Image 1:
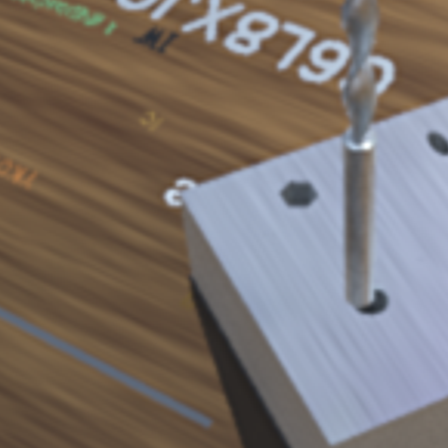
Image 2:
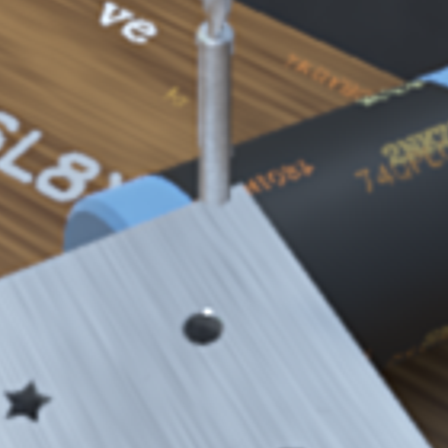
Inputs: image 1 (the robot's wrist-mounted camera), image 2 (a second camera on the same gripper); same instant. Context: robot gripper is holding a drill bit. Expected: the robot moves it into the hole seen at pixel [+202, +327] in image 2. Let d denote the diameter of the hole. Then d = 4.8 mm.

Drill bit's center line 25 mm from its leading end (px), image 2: (215, 29)
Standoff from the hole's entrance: 12.1 mm
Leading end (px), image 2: (215, 197)
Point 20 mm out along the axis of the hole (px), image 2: (198, 217)
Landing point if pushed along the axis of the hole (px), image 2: (216, 262)
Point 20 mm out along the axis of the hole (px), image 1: (373, 188)
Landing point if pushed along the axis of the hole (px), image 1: (358, 360)
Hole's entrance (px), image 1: (370, 300)

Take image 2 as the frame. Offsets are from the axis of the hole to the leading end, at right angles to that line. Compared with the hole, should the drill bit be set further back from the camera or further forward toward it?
Further forward
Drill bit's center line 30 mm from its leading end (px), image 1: (359, 95)
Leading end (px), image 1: (359, 297)

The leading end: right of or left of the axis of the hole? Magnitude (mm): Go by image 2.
Right, 1.9 mm

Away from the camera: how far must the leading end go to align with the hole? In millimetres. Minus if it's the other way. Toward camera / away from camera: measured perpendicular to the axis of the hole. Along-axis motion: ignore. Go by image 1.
10.1

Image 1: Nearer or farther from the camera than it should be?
nearer
